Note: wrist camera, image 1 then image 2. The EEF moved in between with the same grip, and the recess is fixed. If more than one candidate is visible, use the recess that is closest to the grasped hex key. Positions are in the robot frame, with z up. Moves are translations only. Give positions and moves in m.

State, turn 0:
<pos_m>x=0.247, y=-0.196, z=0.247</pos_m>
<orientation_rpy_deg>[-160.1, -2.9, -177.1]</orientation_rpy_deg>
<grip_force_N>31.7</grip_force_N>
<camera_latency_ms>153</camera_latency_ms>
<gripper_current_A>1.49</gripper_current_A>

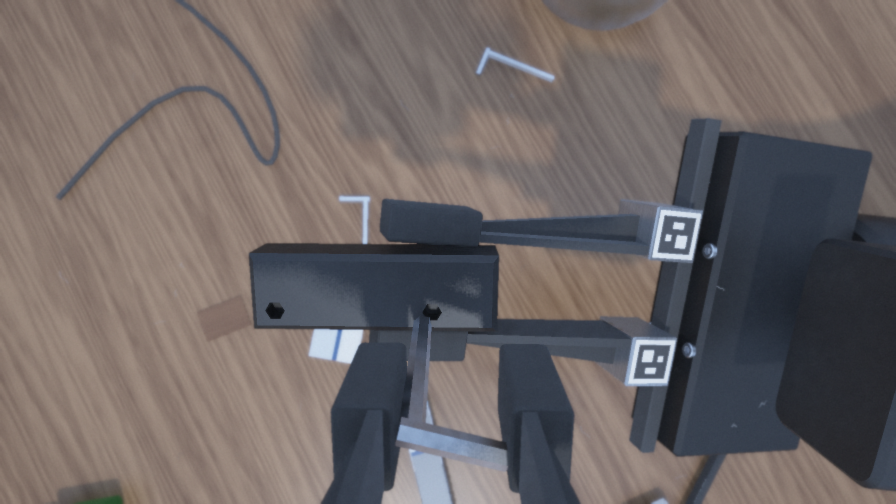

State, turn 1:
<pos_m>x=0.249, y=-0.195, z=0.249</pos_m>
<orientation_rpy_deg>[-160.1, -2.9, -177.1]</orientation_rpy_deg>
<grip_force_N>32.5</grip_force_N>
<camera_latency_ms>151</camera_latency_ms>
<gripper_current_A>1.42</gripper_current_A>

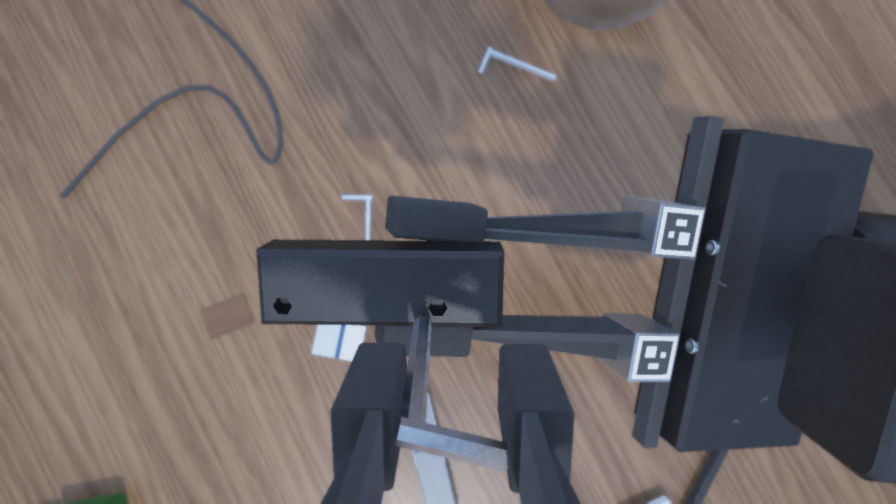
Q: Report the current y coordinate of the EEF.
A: -0.195 m
